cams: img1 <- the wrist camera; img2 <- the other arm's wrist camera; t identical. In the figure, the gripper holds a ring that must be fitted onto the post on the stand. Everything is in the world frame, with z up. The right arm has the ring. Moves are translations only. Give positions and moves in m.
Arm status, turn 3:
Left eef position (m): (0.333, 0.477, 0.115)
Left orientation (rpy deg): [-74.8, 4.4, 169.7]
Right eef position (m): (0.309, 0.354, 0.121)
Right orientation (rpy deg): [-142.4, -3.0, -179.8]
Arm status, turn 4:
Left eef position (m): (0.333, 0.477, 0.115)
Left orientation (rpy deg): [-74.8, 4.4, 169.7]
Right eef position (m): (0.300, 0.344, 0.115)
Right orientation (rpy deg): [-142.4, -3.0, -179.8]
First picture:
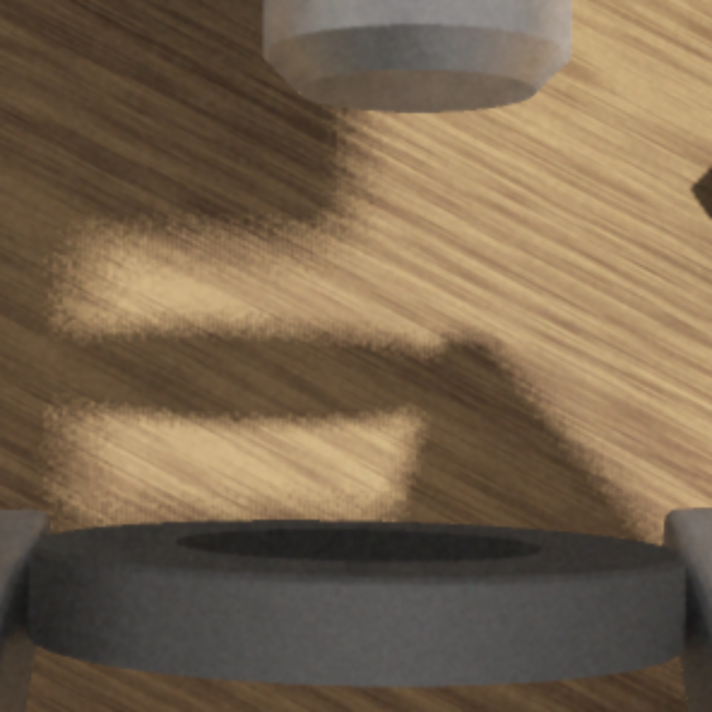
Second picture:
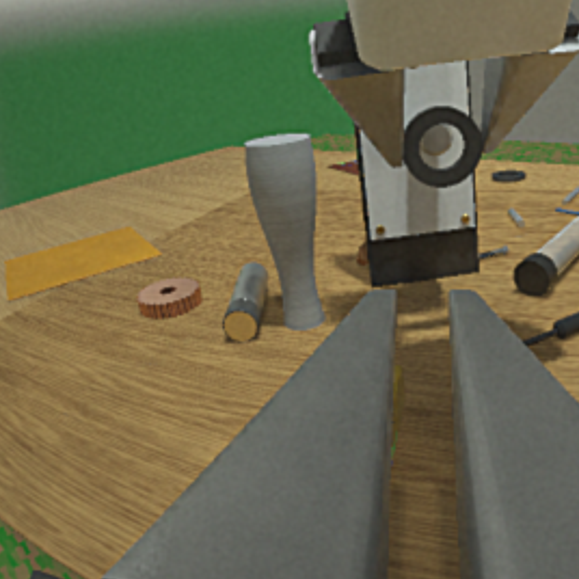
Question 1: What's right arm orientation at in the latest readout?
[-142.4, -3.0, -179.8]
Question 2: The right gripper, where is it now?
(0.300, 0.344, 0.115)
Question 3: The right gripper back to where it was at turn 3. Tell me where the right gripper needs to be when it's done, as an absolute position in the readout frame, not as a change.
(0.309, 0.354, 0.121)
